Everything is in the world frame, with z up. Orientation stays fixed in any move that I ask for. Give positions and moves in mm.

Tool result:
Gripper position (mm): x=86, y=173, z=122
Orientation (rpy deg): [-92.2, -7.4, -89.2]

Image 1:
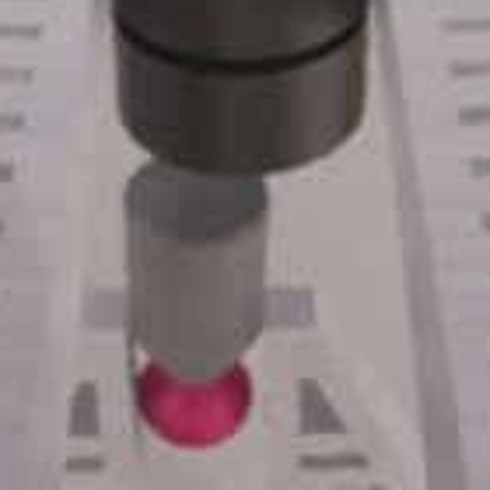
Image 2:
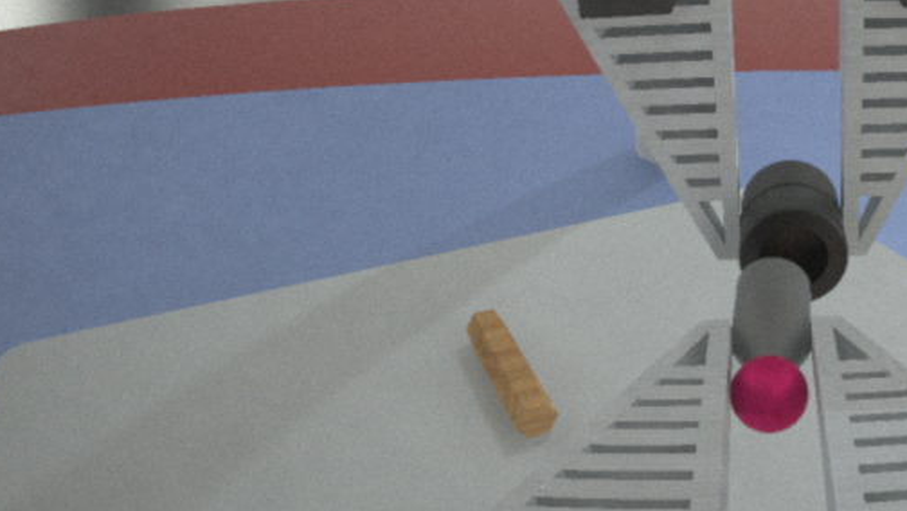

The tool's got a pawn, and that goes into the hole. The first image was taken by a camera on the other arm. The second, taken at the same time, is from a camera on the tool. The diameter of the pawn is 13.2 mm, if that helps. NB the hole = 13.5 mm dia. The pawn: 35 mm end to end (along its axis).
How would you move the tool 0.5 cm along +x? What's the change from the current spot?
x=5, y=0, z=0

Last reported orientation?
[-92.2, -7.4, -89.2]
